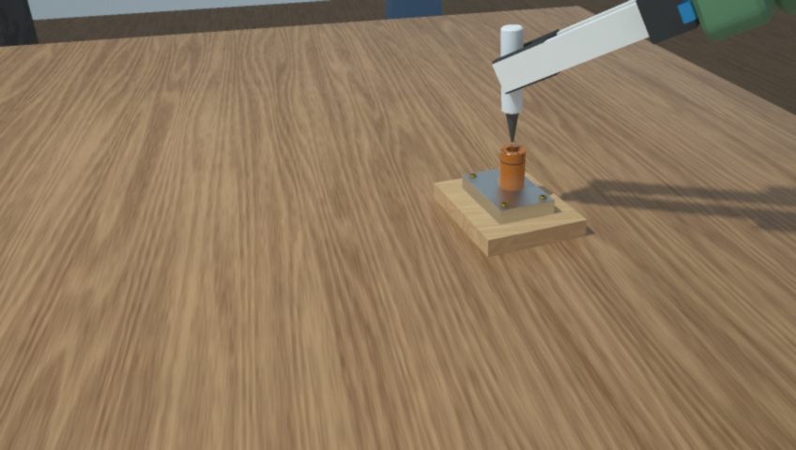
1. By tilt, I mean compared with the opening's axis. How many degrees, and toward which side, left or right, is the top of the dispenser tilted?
3 degrees, left
